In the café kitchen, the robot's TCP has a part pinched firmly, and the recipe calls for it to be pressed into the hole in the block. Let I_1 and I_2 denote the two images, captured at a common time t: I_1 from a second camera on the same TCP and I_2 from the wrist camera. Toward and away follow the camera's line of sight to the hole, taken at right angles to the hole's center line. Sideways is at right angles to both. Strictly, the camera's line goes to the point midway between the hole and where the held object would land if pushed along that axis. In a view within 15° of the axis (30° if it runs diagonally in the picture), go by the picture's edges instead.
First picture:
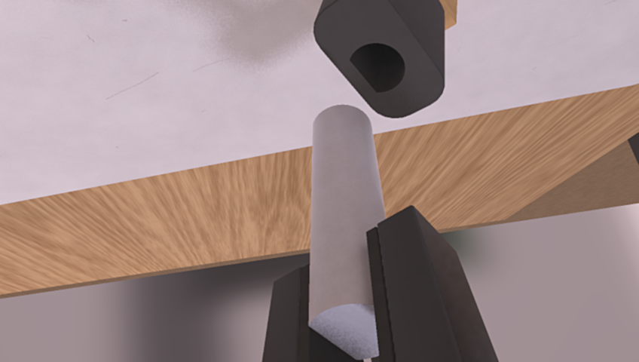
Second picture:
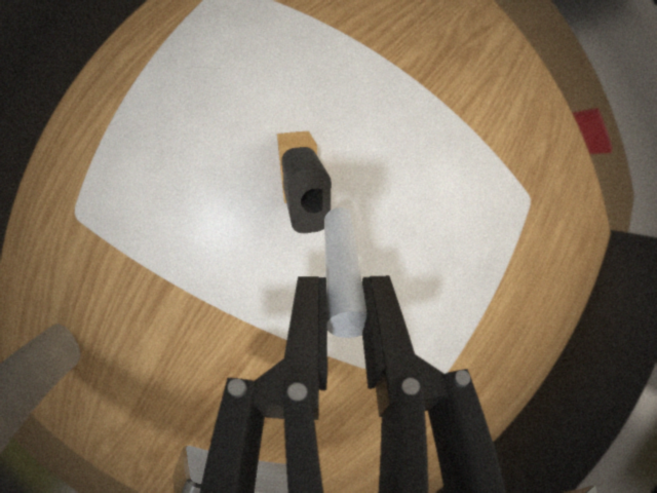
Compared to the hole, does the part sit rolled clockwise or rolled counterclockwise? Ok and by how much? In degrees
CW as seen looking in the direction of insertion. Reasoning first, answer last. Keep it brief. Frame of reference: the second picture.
Across its tip, its midline runs from (327, 221) to (352, 221)
Matched to the hole, that would run from (327, 221) to (352, 221)
So it's rolled about 0°
Final answer: 0°

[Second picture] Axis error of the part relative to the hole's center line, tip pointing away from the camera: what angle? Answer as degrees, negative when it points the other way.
5

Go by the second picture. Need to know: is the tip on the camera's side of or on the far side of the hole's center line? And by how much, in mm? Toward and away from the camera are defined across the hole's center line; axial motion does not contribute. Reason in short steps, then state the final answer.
The second picture: tip at (340, 221), hole at (314, 201)
The first picture: tip at (341, 131), hole at (376, 68)
Let g be the gap along the axis, d the offset away from the second picture's camera, and s the offset to the right in the second picture
s ≈ 8.2 mm
In the second picture it looks 14.5 mm out along the axis: 0.52 g + 0.85 d - 0.04 s = 14.5
In the first picture it looks 17.7 mm out along the axis: 0.54 g - 0.36 d + 0.76 s = 17.7
Solving: g = 23.3 mm, d = 3.2 mm
Final answer: far side, 3.2 mm

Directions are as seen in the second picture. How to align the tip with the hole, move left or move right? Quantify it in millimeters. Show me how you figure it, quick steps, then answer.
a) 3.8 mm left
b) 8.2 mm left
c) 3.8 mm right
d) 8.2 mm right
Tip at (340, 221), hole at (314, 201)
Gap along the axis ≈ 23.2 mm
Pushed straight in, it lands at (329, 199)
Its miss has a component of 13.9 px right
Scale that way ≈ 1.7 px/mm
Offset = 13.9 / 1.7 = 8.2 mm
Final answer: b
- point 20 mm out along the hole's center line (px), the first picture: (369, 110)
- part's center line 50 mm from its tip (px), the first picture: (351, 273)
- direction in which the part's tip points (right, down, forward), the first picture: [0.00, -0.63, 0.78]
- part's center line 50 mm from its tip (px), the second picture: (347, 296)
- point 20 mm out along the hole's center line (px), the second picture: (322, 219)
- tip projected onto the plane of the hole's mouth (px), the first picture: (352, 82)

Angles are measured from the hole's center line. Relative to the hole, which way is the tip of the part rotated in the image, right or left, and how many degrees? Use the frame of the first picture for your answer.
Left, 9 degrees

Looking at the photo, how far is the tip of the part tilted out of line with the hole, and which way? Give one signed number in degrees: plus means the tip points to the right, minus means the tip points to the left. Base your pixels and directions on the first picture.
-9°

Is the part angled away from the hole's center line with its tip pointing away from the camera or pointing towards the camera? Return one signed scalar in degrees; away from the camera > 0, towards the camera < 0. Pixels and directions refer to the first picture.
8

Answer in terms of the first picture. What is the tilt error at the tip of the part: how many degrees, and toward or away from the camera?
8° away from the camera
